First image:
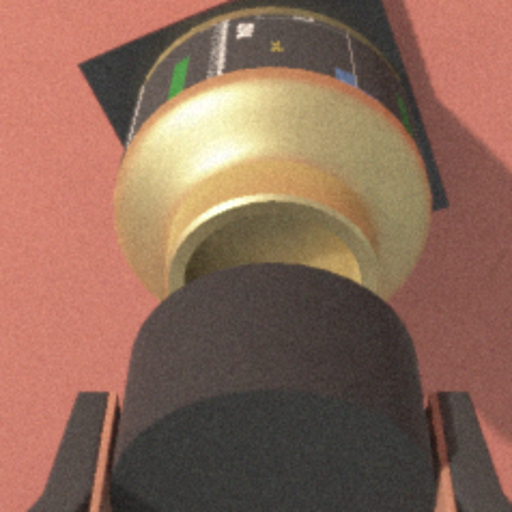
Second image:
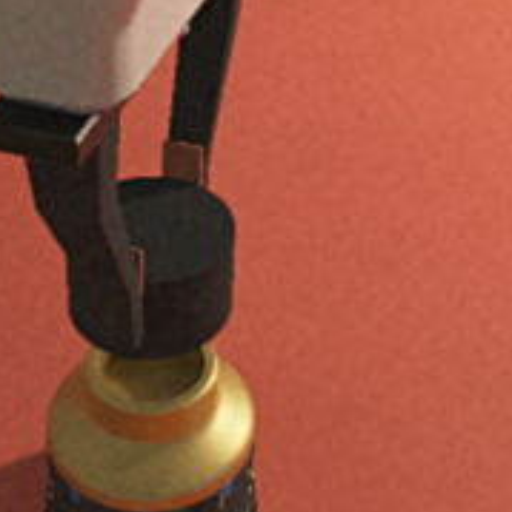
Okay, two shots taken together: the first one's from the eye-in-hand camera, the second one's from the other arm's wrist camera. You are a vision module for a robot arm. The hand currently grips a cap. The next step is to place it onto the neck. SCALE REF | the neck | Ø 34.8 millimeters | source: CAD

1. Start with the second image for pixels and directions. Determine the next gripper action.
It's lined up and straight, so guide it straight on.
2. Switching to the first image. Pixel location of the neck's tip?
x=272, y=288
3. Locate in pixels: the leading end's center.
x=273, y=377
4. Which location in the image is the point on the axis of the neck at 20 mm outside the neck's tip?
x=272, y=373
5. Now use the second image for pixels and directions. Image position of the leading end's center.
x=150, y=301
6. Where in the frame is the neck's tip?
x=151, y=361
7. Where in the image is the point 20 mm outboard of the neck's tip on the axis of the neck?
x=151, y=303
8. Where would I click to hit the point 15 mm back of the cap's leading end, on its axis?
x=150, y=254
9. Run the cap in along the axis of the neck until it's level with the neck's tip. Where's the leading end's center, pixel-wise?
x=150, y=361
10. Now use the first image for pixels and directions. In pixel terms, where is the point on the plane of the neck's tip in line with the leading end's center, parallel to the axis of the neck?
x=273, y=288
